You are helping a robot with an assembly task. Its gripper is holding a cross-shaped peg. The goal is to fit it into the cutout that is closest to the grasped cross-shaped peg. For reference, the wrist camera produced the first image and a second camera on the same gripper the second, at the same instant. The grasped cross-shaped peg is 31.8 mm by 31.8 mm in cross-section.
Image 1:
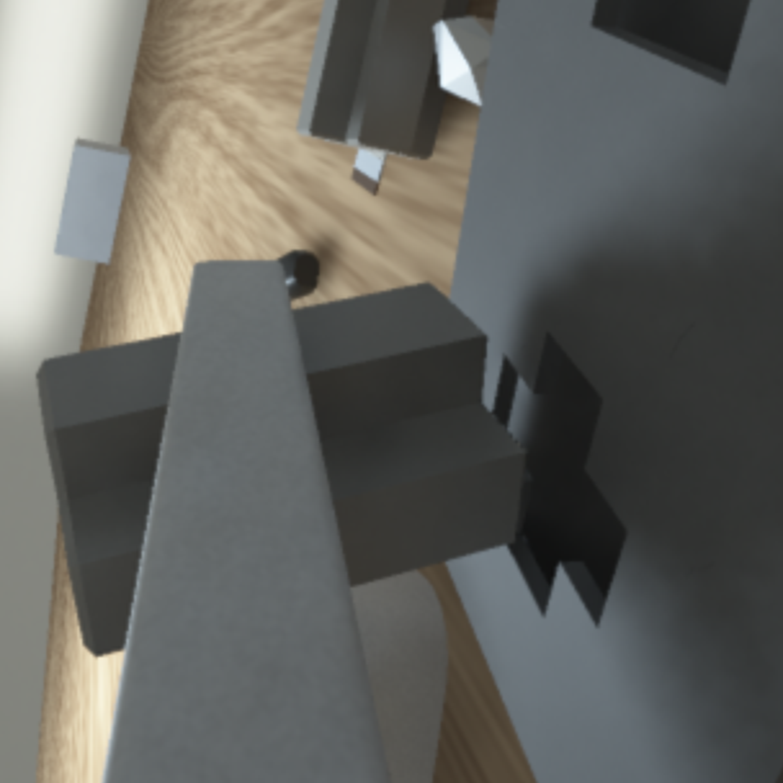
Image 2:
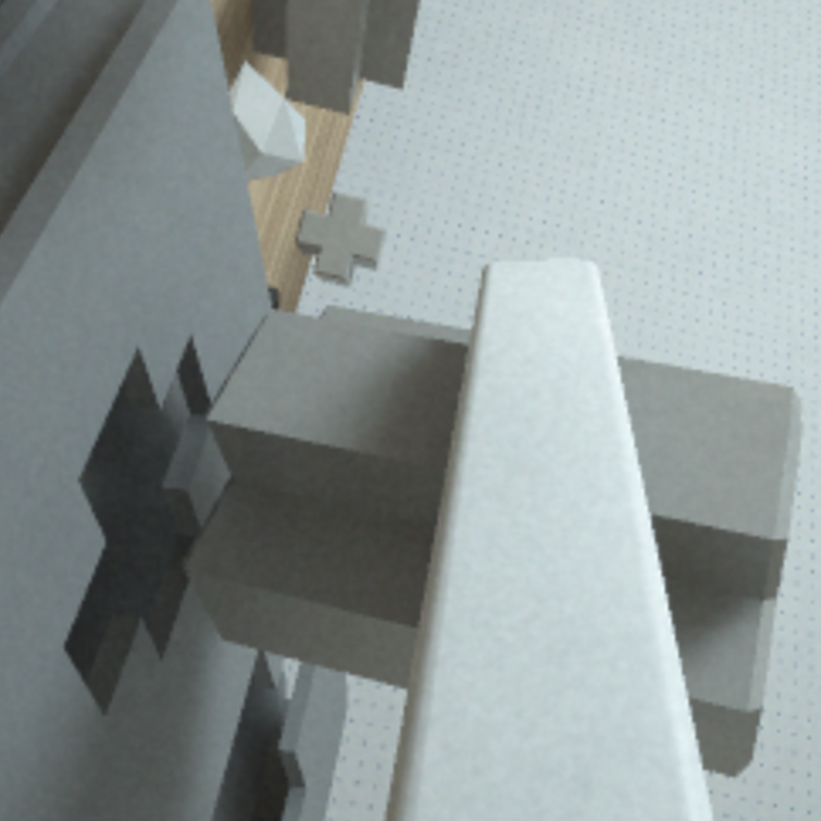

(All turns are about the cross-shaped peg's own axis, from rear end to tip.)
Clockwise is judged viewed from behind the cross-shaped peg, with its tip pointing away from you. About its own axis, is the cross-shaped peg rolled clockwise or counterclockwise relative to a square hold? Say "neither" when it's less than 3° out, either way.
Counterclockwise
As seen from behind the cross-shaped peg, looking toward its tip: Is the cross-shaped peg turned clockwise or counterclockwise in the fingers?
Counterclockwise
